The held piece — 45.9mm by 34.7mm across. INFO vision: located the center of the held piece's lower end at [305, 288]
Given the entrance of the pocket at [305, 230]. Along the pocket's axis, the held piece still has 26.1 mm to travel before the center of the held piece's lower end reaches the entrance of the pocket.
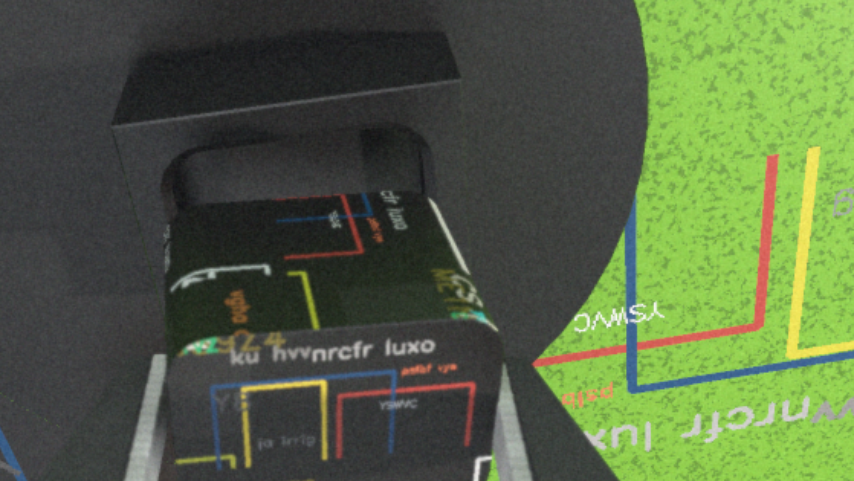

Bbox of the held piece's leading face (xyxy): [159, 187, 444, 381]
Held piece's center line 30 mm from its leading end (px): [330, 396]
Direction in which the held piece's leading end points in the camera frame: [-0.14, -0.58, 0.80]
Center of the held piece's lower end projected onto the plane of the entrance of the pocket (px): [303, 214]
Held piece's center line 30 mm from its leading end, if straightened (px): [307, 399]
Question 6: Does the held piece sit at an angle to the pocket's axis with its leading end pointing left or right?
Left
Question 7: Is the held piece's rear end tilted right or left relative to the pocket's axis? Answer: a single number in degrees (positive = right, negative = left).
6
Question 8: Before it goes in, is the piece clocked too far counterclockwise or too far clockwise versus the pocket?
clockwise
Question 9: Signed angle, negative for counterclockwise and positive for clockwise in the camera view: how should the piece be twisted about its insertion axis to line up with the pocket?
-7°
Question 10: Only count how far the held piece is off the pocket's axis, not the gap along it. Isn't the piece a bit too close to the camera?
Yes
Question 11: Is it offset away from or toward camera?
Toward
